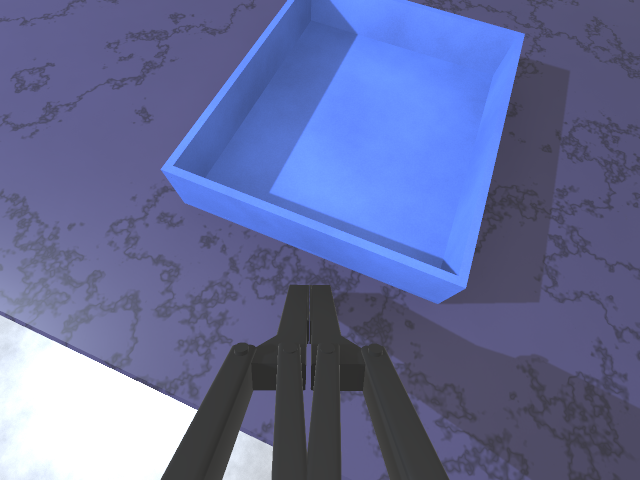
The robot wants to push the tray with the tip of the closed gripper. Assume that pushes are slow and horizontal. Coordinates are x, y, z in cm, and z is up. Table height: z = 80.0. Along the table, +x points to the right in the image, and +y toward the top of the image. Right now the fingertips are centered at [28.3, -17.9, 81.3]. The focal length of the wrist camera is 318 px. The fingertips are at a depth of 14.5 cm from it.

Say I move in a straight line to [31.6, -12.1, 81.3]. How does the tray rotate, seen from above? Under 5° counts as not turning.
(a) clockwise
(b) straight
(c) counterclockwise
c

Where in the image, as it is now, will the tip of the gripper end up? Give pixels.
[373, 187]

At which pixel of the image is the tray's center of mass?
[361, 122]

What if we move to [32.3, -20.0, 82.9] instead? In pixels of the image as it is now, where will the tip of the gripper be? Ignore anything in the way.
[412, 339]
